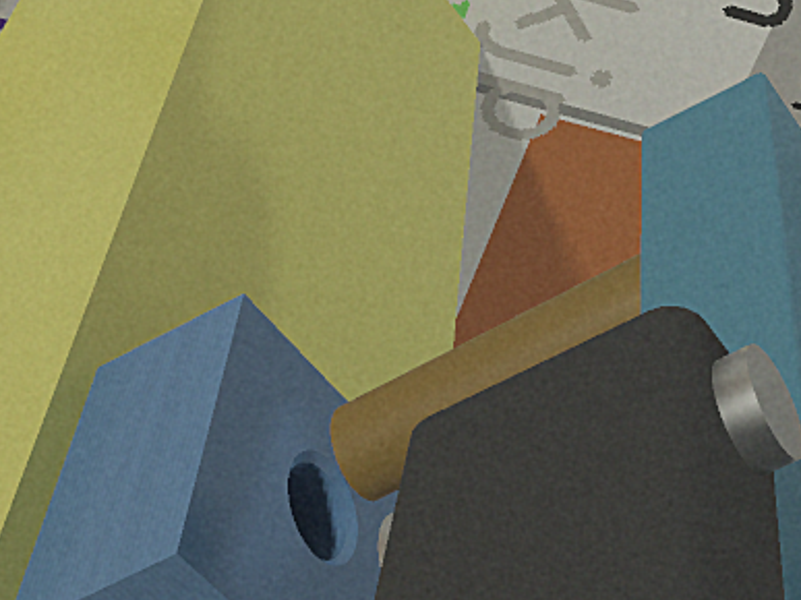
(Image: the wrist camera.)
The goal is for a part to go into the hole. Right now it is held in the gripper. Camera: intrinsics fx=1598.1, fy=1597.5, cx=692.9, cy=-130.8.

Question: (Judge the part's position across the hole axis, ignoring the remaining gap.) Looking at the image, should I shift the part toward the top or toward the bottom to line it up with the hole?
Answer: Shift it toward the bottom of the image.
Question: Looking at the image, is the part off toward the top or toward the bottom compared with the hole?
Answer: It's off toward the top of the image.
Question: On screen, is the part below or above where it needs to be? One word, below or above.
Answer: above
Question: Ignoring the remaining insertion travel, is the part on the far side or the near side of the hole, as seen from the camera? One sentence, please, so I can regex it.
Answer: It is on the near side.
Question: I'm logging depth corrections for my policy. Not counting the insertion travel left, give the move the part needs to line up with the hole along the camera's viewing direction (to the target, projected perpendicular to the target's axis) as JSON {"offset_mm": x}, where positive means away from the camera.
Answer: {"offset_mm": 6}
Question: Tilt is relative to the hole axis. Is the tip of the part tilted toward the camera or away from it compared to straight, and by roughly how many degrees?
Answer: Toward the camera, 3°
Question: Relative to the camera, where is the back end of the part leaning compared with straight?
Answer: Away from the camera
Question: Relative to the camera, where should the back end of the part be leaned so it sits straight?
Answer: Toward the camera
